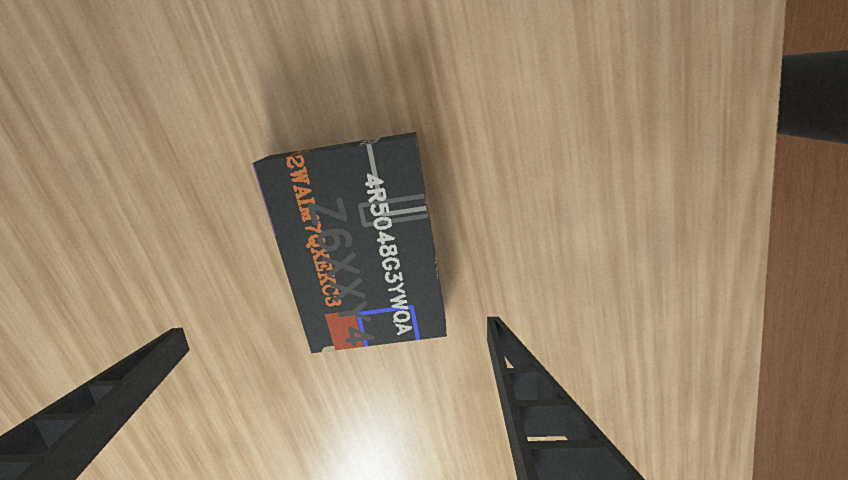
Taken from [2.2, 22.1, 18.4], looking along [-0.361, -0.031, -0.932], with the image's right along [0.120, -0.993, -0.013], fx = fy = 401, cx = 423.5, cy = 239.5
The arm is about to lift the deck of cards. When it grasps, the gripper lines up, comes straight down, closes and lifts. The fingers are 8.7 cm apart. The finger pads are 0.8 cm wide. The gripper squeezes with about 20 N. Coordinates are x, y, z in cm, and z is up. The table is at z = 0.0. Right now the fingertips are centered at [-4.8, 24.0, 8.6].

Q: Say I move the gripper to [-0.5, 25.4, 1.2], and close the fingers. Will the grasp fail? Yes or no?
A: Yes

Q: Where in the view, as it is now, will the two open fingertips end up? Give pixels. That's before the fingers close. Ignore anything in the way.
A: [242, 144] and [447, 134]

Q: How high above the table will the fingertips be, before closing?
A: 1.2 cm

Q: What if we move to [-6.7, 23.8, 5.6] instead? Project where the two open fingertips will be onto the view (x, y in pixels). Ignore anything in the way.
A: [242, 333] and [472, 325]

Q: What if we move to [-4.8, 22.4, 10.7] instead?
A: [203, 395] and [563, 384]

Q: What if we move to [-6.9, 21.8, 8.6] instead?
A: [264, 402] and [546, 393]

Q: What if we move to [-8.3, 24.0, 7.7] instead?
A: [211, 406] and [464, 399]
